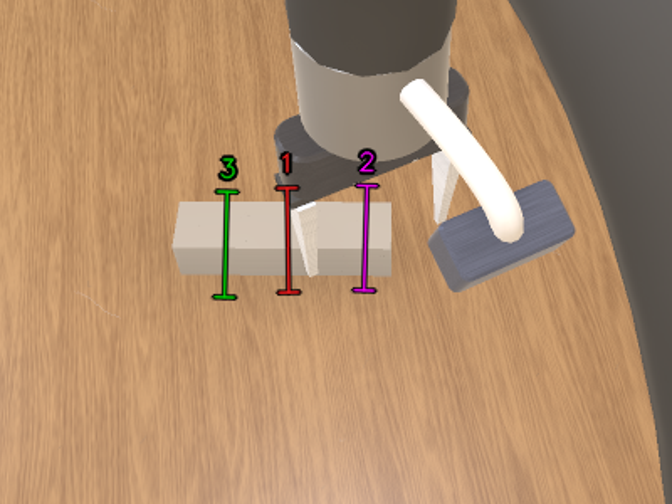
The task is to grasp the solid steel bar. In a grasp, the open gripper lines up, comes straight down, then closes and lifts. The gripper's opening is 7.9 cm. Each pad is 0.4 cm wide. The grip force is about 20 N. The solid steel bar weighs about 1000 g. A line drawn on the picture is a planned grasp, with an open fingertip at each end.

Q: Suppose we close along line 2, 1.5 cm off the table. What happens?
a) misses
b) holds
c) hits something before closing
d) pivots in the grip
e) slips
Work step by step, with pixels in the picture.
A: Open fingertips: (364, 290) and (367, 185)
Way in: clear.
The fingers overlap it by 1.4 cm from their tips.
Width at the pads: 3.4 cm
Once gripped, the pads press on it head-on.
Weight: about 1000 g
Center of mass: (285, 238), 4.9 cm horizontally from the middle of where it's gripped
That's more twist than the pads can resist.
Answer: d
